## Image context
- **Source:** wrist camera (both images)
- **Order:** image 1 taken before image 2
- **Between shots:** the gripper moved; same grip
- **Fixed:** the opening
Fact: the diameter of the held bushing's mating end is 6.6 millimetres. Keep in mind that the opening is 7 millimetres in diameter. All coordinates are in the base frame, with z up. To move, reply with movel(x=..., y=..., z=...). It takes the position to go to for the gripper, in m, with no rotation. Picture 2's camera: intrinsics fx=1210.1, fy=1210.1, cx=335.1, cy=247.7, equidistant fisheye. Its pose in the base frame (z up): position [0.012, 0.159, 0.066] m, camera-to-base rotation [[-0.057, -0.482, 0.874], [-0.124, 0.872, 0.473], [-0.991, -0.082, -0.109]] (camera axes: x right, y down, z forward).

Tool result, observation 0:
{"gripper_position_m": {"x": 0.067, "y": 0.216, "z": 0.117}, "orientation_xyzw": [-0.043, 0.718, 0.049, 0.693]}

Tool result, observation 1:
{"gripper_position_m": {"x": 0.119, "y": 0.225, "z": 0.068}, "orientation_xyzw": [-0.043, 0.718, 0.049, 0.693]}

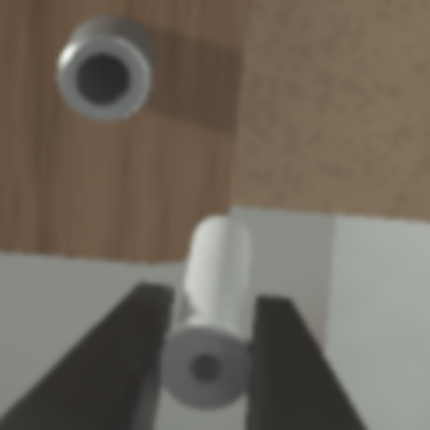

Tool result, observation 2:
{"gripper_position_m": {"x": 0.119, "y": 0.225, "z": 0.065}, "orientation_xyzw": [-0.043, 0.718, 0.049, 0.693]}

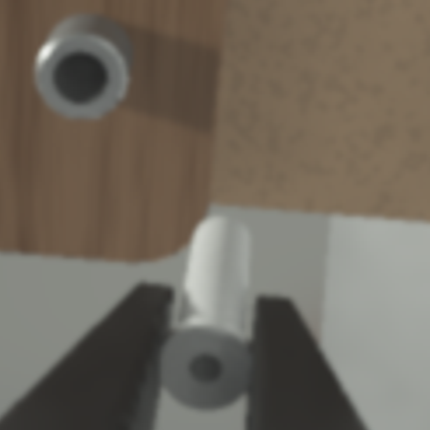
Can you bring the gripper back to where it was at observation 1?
movel(x=0.119, y=0.225, z=0.068)
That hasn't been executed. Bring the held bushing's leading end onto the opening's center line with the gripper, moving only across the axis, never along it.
movel(x=0.119, y=0.211, z=0.084)
